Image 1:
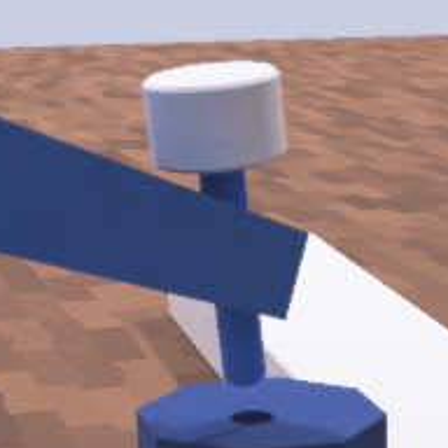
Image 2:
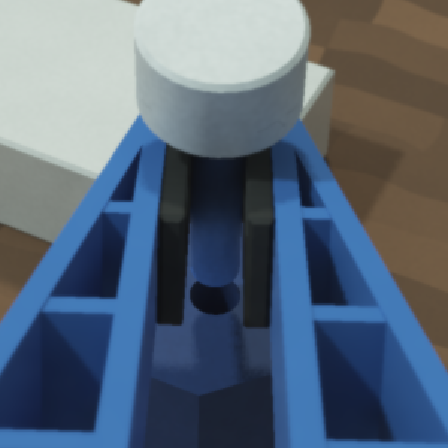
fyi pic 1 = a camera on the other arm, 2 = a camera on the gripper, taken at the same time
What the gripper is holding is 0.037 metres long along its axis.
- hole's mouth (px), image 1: (251,417)
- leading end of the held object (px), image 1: (245,380)
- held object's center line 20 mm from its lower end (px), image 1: (227,220)
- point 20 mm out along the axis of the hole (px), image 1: (248,256)
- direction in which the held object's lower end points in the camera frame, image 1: [0.08, 0.91, 0.40]
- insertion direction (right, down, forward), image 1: [0.00, 0.94, 0.33]
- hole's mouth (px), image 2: (215,294)
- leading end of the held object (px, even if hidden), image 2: (215,270)
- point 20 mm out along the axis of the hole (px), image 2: (219,162)
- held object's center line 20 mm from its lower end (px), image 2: (218,148)
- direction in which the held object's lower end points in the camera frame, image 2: [-0.01, 0.70, 0.71]
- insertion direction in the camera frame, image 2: [-0.02, 0.77, 0.64]
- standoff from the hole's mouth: 4.8 mm
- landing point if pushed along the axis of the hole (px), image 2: (214,300)
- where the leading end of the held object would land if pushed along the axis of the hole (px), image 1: (246,418)
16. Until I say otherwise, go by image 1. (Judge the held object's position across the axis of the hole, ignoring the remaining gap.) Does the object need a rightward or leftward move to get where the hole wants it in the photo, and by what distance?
Rightward, 0.7 mm
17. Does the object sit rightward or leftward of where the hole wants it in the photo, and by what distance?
Leftward, 0.7 mm
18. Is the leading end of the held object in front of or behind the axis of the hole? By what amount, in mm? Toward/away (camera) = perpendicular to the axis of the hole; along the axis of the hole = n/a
0.4 mm in front
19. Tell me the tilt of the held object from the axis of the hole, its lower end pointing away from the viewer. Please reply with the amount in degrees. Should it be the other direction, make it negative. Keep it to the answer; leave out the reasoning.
4
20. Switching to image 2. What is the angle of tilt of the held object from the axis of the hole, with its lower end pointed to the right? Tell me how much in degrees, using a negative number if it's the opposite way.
0
